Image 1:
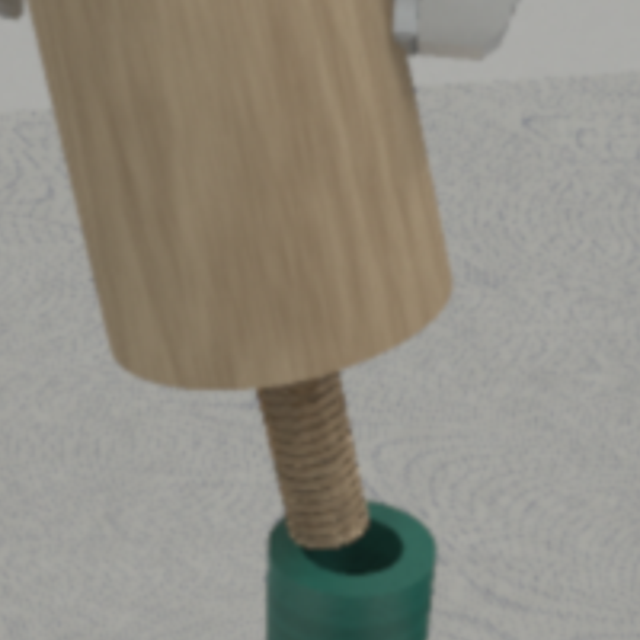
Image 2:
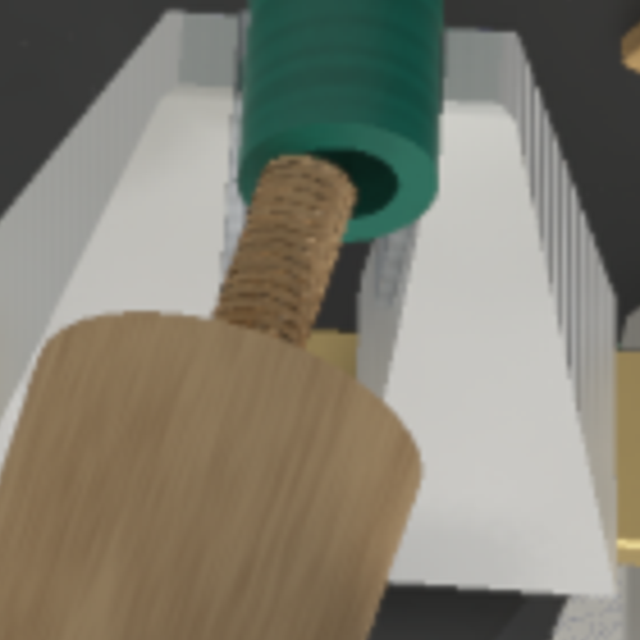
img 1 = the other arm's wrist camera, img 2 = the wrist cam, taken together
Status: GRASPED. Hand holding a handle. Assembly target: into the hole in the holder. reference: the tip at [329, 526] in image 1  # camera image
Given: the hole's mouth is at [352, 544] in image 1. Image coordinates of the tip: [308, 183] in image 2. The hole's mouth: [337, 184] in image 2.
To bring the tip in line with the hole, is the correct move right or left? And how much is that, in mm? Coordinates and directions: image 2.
Right, 1.7 mm
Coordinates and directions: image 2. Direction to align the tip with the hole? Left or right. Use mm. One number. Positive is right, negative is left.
1.7
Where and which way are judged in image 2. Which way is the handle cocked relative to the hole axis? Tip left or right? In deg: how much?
Right, 13°
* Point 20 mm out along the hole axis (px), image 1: [368, 290]
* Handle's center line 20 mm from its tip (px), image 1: [273, 271]
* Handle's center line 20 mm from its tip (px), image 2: [213, 465]
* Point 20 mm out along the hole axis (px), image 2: [323, 476]
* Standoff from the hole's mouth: 0.8 mm
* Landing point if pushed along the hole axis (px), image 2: [309, 173]
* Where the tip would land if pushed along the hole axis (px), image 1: [329, 535]
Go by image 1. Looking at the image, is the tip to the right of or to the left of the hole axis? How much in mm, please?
Left, 1.7 mm
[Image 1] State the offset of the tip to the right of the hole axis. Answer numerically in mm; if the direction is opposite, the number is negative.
-1.7
